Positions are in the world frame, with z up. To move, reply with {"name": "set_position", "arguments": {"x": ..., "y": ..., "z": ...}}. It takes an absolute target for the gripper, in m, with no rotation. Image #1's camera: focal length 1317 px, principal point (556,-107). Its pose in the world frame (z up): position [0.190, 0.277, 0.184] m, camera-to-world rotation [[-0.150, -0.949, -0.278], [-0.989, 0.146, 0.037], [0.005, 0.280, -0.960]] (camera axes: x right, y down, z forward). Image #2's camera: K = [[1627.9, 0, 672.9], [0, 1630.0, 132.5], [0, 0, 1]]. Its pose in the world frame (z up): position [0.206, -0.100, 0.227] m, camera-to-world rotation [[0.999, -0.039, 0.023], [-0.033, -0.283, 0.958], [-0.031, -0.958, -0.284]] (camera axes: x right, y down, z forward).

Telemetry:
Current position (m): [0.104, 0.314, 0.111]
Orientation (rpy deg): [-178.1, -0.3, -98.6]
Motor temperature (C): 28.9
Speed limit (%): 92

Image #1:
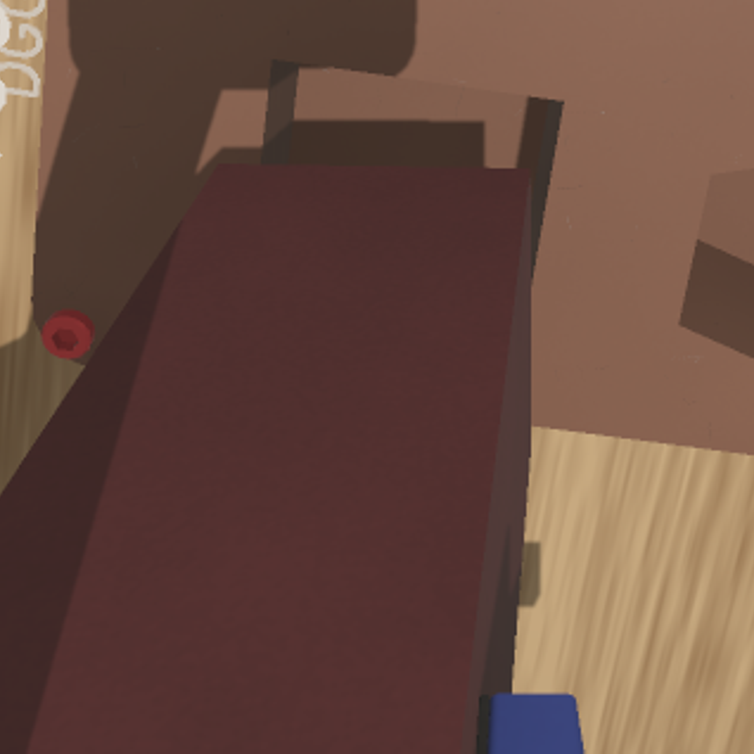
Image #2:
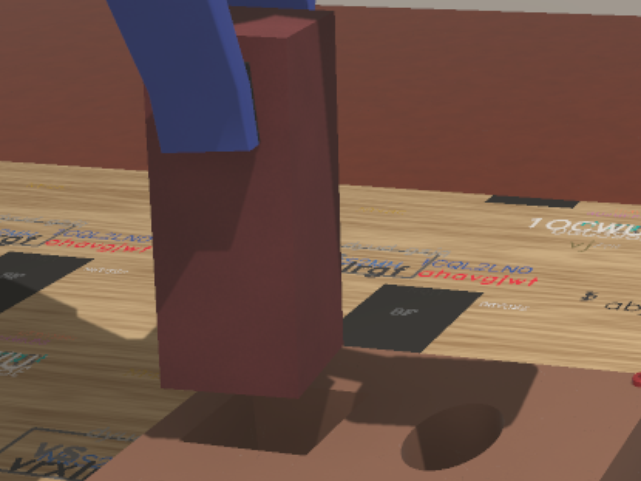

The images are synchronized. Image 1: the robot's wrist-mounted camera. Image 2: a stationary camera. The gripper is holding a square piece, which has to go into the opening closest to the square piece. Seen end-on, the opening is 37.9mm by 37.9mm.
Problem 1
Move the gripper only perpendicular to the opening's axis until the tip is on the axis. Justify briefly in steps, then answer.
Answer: Now at [0.104, 0.314, 0.111]
Move by [0.005, -0.002, 0.000]
x: 0.104 + 0.005 = 0.109
y: 0.314 - 0.002 = 0.312
z: 0.111 + 0.000 = 0.111
So: {"name": "set_position", "arguments": {"x": 0.109, "y": 0.312, "z": 0.111}}
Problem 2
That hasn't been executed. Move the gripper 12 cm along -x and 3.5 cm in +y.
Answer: {"name": "set_position", "arguments": {"x": -0.016, "y": 0.349, "z": 0.111}}
